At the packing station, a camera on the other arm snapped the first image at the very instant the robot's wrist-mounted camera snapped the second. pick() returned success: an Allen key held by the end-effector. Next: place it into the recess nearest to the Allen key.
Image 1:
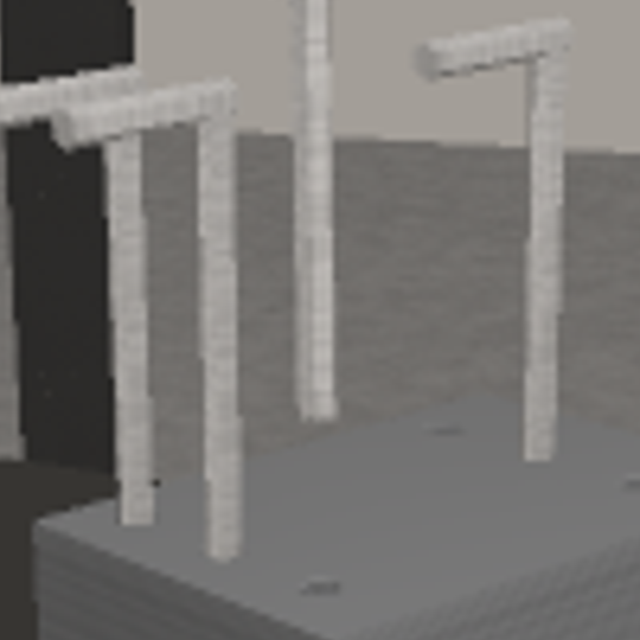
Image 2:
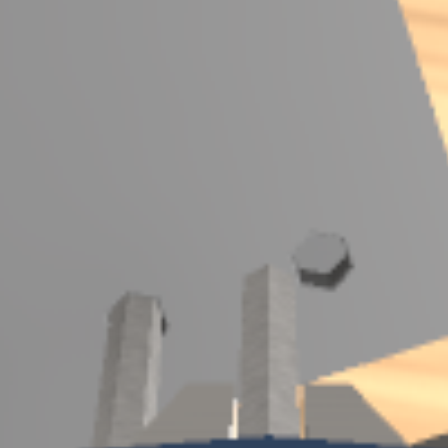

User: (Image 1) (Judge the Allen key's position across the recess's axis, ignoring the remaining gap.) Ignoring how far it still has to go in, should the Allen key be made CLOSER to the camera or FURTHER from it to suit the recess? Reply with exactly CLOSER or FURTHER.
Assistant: CLOSER
